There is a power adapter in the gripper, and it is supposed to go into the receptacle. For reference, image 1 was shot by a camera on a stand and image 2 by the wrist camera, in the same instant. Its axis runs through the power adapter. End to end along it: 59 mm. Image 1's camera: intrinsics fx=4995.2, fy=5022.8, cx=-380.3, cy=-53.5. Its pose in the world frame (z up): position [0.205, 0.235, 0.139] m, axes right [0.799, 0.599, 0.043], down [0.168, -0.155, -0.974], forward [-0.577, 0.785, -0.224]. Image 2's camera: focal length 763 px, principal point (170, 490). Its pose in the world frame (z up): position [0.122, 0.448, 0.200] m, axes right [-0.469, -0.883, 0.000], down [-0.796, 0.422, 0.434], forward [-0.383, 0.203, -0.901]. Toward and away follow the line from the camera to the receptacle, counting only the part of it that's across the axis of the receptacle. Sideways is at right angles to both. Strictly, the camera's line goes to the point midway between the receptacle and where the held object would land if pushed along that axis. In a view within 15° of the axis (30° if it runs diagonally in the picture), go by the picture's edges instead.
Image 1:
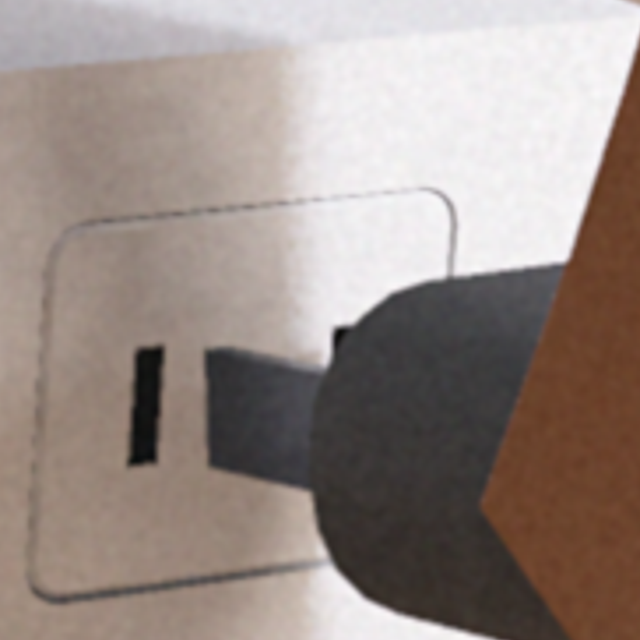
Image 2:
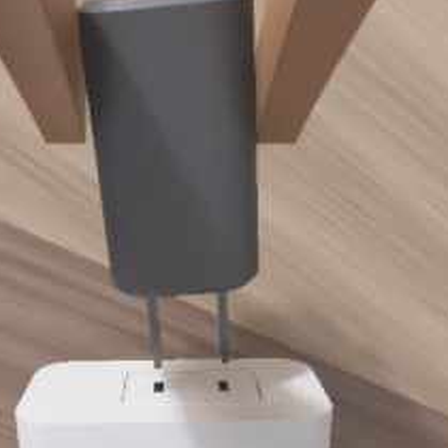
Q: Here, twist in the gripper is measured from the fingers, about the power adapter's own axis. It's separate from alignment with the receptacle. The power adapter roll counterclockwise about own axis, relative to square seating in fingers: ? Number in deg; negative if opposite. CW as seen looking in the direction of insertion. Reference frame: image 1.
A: 0
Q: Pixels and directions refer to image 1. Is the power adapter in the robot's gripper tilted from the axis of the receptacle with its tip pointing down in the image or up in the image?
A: down
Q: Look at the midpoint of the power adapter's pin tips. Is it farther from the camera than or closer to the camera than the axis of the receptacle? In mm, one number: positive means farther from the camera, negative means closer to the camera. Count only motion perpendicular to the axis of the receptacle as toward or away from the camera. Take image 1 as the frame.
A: -1.0
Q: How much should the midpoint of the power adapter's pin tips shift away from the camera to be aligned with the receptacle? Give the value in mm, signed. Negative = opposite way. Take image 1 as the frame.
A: +1.0
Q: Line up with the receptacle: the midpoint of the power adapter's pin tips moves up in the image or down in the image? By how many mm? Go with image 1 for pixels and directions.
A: down, 1.7 mm
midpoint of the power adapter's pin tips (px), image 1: (308, 391)
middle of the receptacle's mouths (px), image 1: (245, 394)
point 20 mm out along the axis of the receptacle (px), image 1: (460, 511)
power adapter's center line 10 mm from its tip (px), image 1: (428, 417)
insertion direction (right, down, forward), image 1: [-0.44, -0.22, 0.87]
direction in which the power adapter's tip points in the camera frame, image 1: [-0.50, -0.05, 0.86]
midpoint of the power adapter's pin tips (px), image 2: (191, 360)
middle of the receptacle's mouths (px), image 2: (191, 386)
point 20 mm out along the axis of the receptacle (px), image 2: (190, 283)
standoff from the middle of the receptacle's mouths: 6.0 mm
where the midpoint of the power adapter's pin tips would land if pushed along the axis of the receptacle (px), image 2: (191, 390)
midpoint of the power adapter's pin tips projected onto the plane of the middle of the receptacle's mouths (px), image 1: (246, 358)
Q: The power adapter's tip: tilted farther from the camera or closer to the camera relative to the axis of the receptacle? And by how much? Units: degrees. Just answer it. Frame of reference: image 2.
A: farther, 9°
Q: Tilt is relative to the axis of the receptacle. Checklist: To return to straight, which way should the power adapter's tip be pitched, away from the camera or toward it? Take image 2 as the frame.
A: The tip should be pitched 9° toward the camera.
